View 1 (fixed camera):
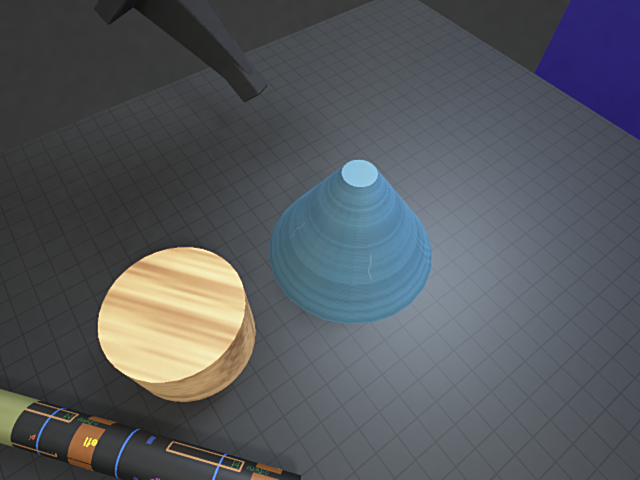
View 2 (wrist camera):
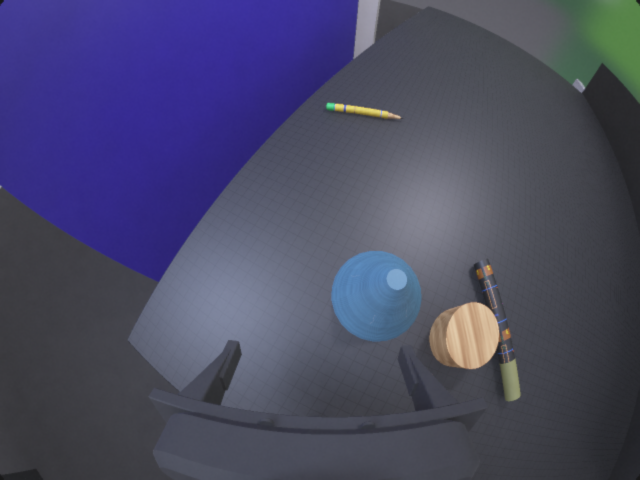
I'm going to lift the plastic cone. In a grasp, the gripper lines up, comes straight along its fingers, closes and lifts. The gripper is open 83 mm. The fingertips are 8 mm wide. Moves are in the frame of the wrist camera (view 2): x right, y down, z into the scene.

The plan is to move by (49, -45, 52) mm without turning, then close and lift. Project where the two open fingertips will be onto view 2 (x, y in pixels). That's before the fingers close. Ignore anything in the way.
(330, 256) and (442, 258)

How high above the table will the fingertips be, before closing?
41 mm

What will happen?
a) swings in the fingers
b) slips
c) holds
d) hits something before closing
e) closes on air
b
